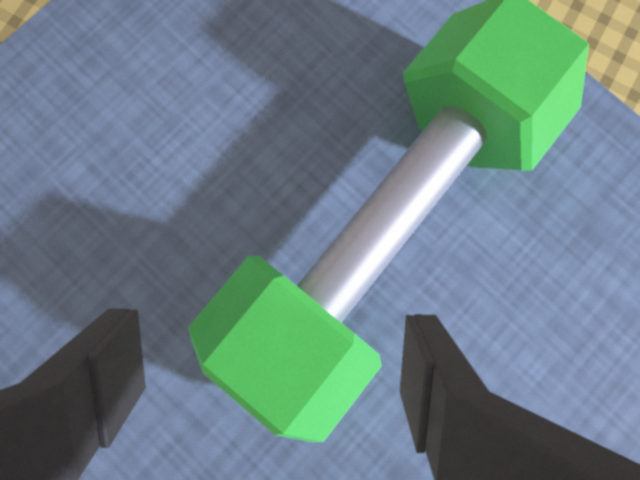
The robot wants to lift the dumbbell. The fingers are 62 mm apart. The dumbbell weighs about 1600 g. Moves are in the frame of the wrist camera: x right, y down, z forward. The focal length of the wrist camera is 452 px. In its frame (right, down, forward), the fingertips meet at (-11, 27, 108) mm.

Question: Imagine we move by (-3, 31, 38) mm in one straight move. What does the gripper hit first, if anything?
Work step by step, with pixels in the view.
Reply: Path of the gripper's tip: (272, 351) to (275, 417)
Height above the table: 108 mm to 65 mm
Nothing is in the way.
Answer: Nothing
